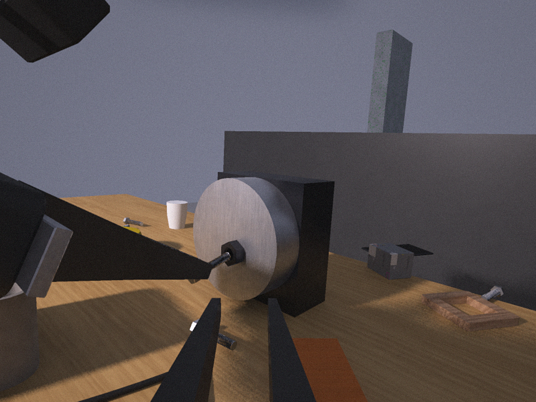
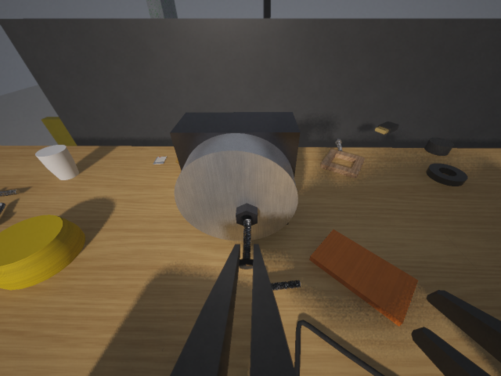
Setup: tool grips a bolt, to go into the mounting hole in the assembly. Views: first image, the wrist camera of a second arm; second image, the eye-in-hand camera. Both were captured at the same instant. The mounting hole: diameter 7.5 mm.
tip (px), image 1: (228, 255)
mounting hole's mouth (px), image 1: (228, 254)
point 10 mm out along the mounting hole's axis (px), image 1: (218, 256)
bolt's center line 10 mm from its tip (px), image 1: (218, 261)
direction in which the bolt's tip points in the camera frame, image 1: [0.66, -0.32, 0.69]
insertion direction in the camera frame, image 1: [0.66, -0.08, 0.74]
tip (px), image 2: (247, 220)
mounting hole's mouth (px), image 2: (246, 219)
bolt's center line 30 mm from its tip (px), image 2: (246, 260)
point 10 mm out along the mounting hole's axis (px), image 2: (246, 229)
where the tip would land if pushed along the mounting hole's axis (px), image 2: (247, 219)
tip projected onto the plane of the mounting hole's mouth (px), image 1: (229, 255)
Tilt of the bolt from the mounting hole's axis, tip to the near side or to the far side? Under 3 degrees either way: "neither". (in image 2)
near side
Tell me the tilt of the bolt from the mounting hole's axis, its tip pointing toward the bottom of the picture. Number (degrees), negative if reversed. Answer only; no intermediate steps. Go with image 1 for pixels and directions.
-12.8
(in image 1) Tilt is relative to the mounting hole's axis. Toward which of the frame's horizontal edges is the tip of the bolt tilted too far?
Toward the top edge
